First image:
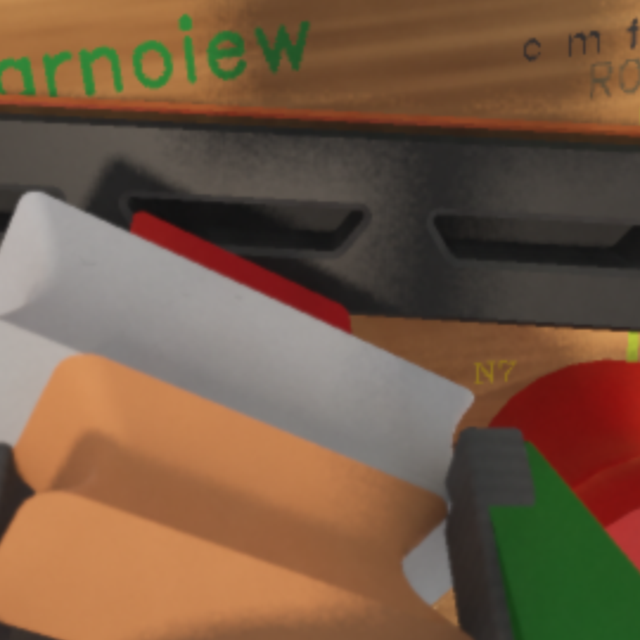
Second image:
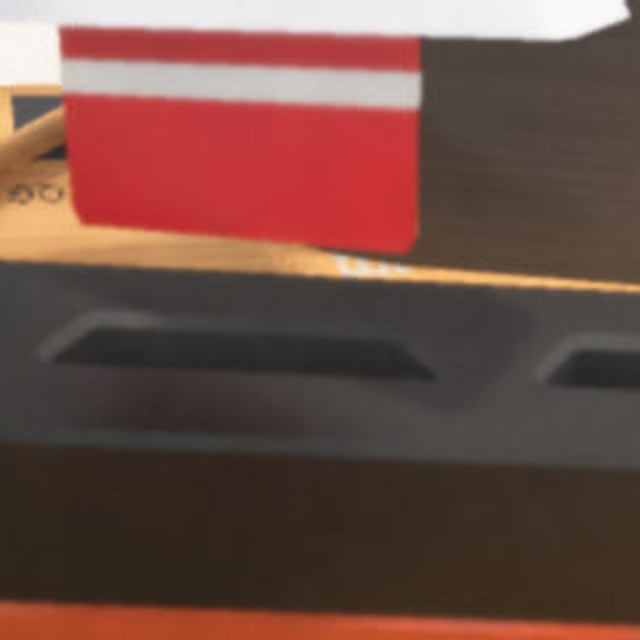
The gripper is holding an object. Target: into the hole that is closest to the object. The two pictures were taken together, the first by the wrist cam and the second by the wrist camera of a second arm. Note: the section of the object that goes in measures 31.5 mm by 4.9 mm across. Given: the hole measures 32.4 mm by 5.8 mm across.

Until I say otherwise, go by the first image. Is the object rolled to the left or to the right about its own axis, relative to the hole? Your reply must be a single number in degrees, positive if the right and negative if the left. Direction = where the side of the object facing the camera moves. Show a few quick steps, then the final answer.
Across its tip, its midline runs from (136, 226) to (332, 318)
Matched to the hole, that would run from (127, 270) to (349, 277)
So it's rolled about 27° to the right
=> 27
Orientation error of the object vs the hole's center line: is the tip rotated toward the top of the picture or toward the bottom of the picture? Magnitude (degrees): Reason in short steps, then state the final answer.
Tip at (238, 274)
50 mm back along its center line: (232, 578)
If it were straight, that would be at (189, 407)
The difference has a component of 186.0 px toward the bottom of the picture
At about 10.4 px/mm, that's 186.0 / 10.4 = 17.9 mm
Its back end leans asin(17.9 / 50) = 21° that way, so its tip points toward the top of the picture
=> Up, 21 deg
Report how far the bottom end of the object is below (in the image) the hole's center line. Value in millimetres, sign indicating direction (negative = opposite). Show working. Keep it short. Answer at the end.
Tip at (238, 274), hole at (243, 226)
Gap along the axis ≈ 7.6 mm
Pushed straight in, it lands at (242, 262)
Its miss has a component of 36.0 px toward the bottom of the picture
Scale that way ≈ 7.36 px/mm
Offset = 36.0 / 7.36 = 4.9 mm
=> 4.9
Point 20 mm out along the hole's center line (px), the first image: (230, 255)
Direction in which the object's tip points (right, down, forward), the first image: [0.02, -0.70, 0.71]
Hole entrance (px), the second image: (245, 344)
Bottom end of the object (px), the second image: (248, 233)
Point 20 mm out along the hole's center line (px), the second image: (257, 127)
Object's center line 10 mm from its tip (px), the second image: (244, 107)
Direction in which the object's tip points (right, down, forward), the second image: [0.02, 0.90, 0.44]
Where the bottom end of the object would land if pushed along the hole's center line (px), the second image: (244, 309)
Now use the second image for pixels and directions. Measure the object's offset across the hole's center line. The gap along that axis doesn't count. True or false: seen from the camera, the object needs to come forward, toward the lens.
True
